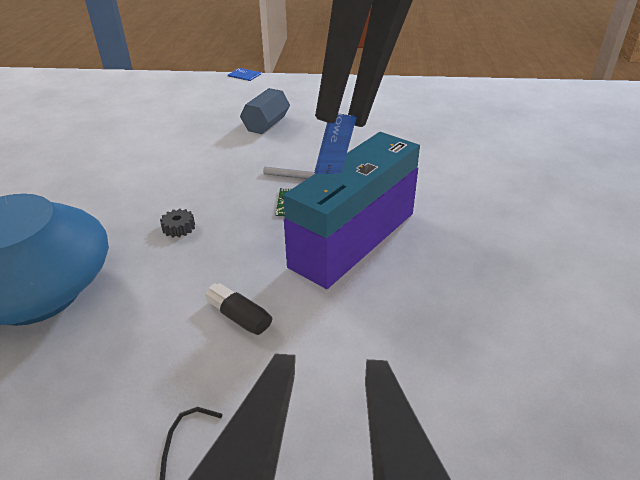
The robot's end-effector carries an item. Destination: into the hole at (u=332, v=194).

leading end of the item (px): [328, 173]
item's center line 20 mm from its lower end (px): [337, 136]
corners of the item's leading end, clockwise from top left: [314, 173], [338, 172], [341, 173], [317, 174]
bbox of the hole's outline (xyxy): [316, 184, 346, 204]
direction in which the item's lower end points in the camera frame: [-0.25, 0.92, 0.30]
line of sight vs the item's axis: 80 degrees
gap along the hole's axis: 24.1 mm
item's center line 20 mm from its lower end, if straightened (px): [328, 139]
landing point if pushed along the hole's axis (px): [328, 209]
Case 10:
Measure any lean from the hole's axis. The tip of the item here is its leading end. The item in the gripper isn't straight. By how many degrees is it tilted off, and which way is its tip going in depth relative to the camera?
21°, tip toward the camera
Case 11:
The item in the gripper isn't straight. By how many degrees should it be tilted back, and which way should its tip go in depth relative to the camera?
21°, tip away from the camera
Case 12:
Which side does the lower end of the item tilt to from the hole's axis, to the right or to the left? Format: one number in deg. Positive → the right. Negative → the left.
-15
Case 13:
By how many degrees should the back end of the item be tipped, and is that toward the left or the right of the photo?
15°, toward the left.
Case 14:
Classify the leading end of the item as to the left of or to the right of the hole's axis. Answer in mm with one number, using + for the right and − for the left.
-2.2
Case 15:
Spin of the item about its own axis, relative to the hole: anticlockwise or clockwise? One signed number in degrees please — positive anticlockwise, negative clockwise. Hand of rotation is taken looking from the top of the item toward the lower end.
1
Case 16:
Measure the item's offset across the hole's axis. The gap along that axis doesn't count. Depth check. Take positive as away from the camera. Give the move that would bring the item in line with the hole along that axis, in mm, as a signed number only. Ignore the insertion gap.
+16.1
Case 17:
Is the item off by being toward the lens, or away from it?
Toward the lens, 16.1 mm.
